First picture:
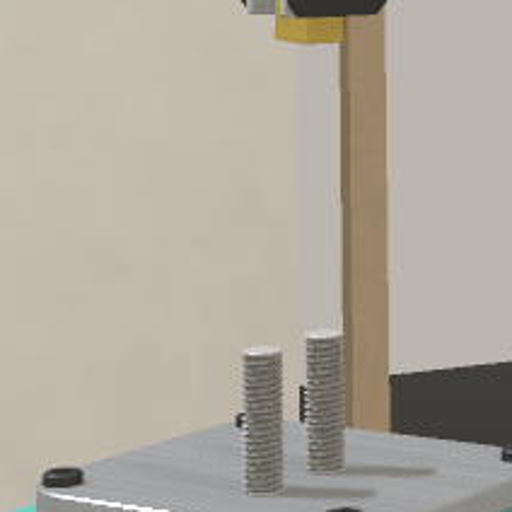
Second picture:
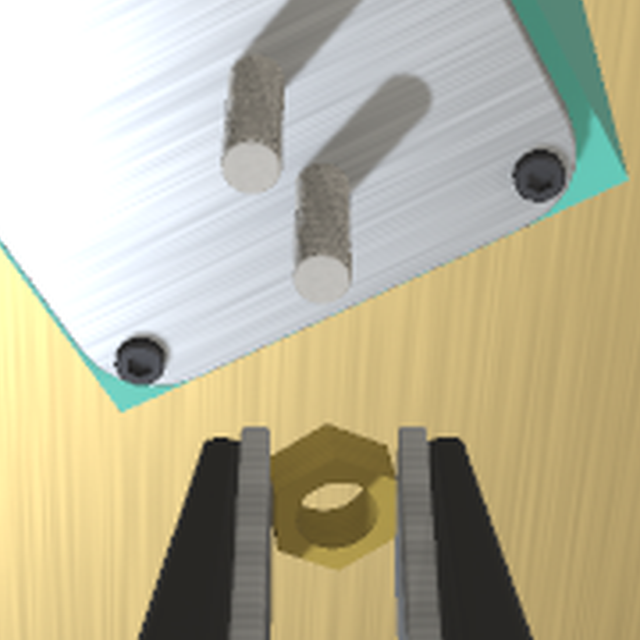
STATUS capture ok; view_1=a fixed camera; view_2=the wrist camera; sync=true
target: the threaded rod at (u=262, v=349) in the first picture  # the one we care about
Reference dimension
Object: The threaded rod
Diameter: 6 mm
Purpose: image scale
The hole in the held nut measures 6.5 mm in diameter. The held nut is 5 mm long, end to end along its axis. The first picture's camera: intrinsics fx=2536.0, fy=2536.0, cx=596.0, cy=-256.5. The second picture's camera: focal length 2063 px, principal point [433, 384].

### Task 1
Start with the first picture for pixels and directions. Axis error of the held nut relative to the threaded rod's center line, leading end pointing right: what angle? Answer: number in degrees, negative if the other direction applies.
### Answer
-3

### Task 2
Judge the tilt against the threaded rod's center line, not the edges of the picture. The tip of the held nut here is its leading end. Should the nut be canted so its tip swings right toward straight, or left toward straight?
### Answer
Right

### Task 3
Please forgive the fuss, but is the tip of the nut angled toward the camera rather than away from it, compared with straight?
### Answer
No

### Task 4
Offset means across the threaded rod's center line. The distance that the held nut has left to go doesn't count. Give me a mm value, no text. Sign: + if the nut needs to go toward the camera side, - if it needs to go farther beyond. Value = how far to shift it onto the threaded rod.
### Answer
3

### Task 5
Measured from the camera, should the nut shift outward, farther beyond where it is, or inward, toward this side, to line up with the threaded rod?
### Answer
Inward

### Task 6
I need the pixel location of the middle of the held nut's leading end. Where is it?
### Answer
[310, 37]

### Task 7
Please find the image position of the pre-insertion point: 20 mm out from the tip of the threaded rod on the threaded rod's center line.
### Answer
[260, 205]

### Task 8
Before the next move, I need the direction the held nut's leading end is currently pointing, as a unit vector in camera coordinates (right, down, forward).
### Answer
[-0.05, 1.00, 0.08]

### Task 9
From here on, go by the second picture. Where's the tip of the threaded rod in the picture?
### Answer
[322, 280]

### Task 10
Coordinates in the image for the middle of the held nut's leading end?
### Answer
[327, 477]

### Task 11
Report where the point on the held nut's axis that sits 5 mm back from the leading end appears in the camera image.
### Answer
[337, 515]

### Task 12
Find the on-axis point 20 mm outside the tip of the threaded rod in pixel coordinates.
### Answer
[322, 392]

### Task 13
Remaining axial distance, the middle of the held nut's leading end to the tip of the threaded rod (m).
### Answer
0.043 m

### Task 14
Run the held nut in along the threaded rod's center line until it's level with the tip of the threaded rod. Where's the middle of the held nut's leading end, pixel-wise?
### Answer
[326, 213]

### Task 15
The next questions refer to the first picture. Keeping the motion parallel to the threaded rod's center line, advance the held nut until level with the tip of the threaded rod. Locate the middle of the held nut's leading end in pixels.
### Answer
[313, 344]

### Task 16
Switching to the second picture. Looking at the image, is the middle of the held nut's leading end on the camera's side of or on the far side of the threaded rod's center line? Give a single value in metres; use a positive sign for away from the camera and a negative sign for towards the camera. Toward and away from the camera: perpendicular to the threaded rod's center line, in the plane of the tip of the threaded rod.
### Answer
-0.008

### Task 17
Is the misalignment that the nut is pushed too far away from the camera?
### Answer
No
